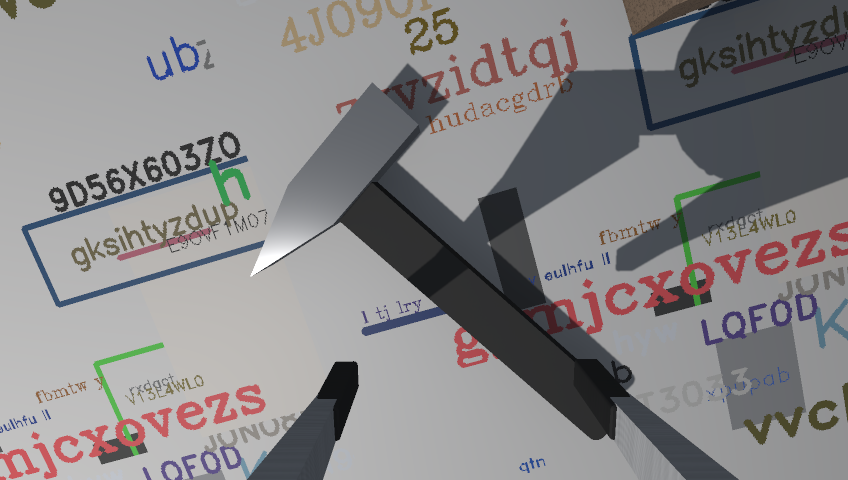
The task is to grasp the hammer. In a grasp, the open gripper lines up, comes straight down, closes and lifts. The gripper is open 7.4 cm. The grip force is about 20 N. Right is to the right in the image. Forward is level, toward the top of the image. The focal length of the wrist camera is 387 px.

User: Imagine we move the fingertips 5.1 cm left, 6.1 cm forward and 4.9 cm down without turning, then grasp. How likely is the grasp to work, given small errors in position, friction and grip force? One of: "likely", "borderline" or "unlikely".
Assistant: likely

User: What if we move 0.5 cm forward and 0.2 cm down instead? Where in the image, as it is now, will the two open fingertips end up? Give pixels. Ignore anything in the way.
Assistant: (358, 358) and (572, 356)

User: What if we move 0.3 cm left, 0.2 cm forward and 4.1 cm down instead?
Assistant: (367, 324) and (532, 322)

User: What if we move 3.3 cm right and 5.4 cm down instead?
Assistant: (446, 319) and (601, 317)

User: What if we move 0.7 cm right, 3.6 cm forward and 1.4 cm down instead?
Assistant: (382, 264) and (585, 261)

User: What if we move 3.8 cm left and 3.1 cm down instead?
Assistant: (285, 337) and (458, 335)
